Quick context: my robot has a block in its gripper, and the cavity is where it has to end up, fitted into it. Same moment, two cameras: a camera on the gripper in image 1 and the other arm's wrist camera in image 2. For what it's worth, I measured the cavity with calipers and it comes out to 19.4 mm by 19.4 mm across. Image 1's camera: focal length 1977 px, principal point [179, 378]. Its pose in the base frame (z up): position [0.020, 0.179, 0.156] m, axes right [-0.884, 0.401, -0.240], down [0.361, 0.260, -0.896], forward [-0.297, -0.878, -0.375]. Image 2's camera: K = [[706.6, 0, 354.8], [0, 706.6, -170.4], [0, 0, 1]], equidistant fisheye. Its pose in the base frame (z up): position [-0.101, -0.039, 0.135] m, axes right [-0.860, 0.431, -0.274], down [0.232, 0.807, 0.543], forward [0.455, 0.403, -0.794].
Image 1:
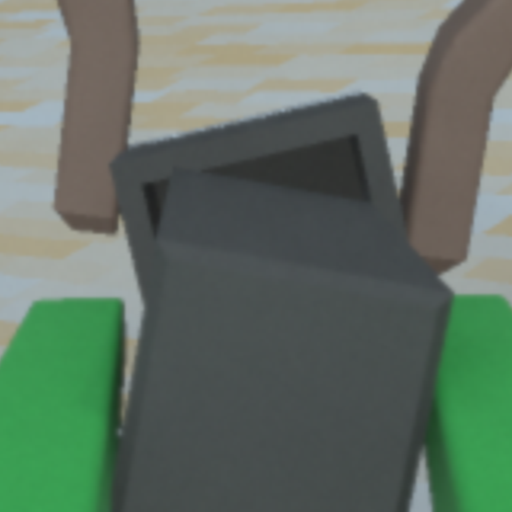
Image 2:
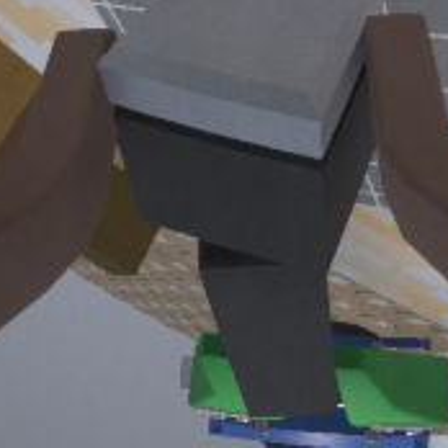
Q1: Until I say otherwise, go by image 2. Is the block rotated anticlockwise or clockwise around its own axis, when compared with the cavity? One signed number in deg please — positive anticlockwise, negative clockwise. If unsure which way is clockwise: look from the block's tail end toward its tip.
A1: -23.6
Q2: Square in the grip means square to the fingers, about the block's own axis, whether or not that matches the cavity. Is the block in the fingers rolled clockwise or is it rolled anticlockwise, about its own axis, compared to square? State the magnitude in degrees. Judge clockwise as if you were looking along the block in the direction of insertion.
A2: Clockwise, 11.1°
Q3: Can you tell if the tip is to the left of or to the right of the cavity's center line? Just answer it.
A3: Left
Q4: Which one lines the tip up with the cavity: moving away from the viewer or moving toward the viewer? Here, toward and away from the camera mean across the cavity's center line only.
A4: Toward
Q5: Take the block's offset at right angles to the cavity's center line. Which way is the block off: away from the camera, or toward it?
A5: away
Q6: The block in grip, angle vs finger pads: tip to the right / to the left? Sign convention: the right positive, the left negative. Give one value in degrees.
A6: -0.9
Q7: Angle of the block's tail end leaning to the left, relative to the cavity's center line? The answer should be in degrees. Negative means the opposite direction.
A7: -0.8
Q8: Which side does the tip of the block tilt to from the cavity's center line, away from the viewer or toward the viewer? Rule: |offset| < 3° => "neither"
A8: neither
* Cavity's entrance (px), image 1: [273, 266]
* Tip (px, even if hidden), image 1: [253, 282]
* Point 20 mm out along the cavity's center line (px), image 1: [277, 297]
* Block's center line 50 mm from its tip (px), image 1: [273, 389]
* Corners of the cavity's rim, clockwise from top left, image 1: [141, 184], [357, 133], [404, 347], [191, 395]
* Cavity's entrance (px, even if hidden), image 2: [266, 179]
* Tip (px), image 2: [258, 214]
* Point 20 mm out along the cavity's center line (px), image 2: [277, 261]
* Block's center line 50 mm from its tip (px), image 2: [287, 364]
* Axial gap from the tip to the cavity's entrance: 8.3 mm
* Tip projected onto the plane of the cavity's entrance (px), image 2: [252, 176]
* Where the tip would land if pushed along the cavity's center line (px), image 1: [253, 269]
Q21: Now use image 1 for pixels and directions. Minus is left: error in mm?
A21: -1.8 mm
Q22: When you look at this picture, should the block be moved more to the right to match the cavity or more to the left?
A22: right
